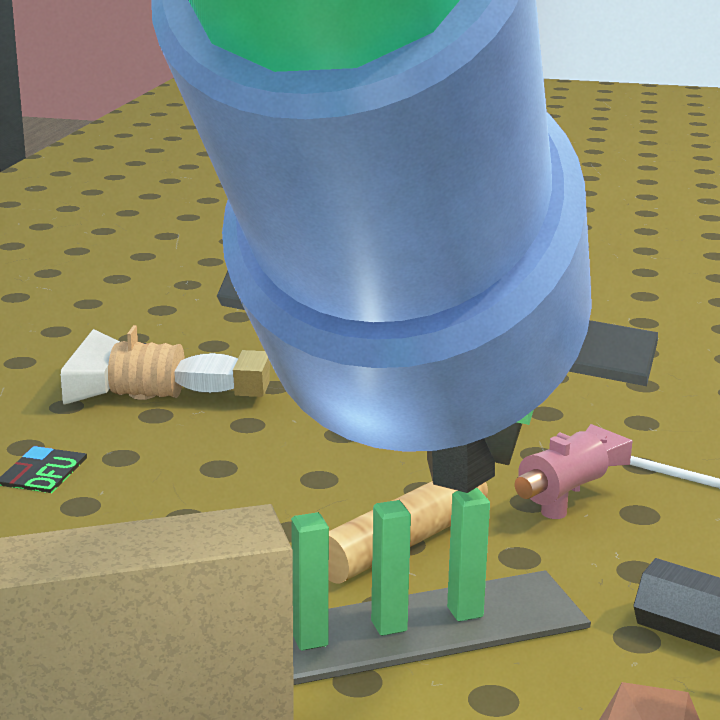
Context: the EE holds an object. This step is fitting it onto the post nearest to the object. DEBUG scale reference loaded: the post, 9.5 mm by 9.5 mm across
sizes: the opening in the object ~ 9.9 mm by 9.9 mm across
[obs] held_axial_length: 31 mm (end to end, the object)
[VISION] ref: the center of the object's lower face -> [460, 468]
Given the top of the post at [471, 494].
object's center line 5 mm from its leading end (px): [460, 457]
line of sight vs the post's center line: 62°
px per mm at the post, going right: 3.2
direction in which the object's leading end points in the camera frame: [0.06, 0.77, 0.64]
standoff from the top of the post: 8.2 mm
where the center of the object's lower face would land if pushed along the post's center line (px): [459, 491]
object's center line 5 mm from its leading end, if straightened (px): [461, 454]

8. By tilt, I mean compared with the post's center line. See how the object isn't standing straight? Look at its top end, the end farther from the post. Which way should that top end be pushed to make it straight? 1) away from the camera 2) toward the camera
1

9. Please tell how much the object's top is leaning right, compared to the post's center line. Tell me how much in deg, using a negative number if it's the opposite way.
-2

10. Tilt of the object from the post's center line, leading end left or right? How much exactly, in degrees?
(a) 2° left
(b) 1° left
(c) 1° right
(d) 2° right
d

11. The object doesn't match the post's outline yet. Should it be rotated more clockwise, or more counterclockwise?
It should be rotated more clockwise.

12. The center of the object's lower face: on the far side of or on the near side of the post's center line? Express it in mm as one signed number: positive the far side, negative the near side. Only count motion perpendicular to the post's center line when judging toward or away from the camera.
1.7
